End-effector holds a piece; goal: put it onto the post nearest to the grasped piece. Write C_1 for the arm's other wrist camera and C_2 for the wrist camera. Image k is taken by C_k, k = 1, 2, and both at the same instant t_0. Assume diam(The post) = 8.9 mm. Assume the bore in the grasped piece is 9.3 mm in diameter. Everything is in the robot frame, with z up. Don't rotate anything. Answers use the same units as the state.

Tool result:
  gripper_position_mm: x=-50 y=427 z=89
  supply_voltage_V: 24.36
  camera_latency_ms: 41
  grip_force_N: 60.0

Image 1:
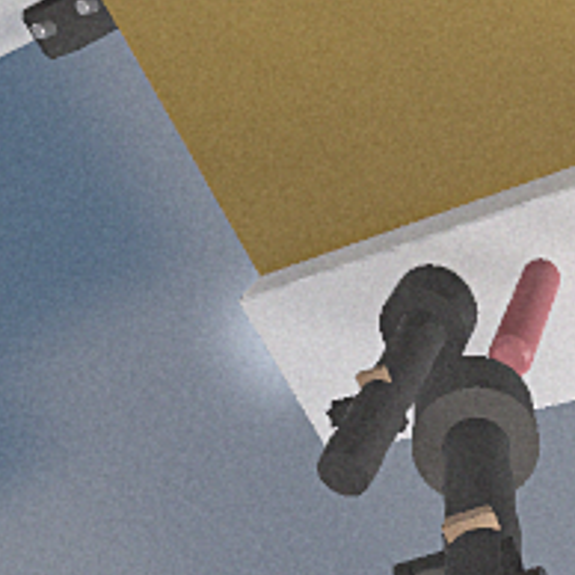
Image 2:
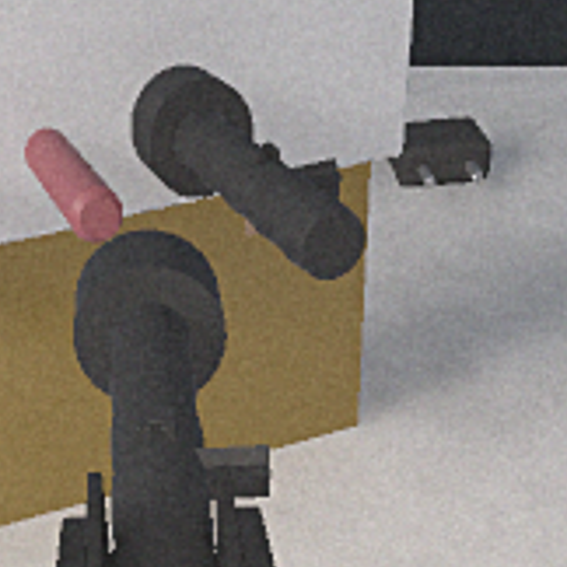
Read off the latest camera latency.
41 ms

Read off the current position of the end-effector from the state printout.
x=-50 y=427 z=89
